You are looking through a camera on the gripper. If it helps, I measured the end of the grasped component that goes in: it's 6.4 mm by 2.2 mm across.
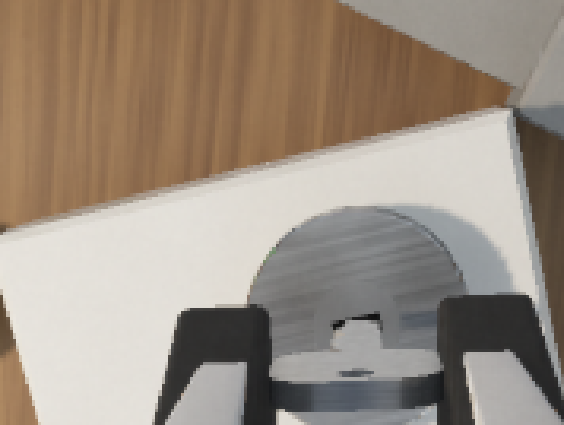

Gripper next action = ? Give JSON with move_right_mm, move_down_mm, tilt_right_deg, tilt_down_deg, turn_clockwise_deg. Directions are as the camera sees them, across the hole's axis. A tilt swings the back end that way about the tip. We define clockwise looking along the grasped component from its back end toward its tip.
{"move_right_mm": 0.3, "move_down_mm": 1.0, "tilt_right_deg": -2, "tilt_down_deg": 1, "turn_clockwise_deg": -10}
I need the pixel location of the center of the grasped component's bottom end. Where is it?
[354, 328]
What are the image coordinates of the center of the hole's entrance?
[357, 326]
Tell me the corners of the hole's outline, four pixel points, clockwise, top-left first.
[331, 322], [379, 311], [383, 330], [335, 341]
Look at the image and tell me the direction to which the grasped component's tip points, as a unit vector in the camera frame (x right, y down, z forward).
[0.08, -0.27, 0.96]
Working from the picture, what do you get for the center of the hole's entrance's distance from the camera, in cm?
19.2 cm
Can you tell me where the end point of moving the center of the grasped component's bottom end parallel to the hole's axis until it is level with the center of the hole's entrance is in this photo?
[355, 319]
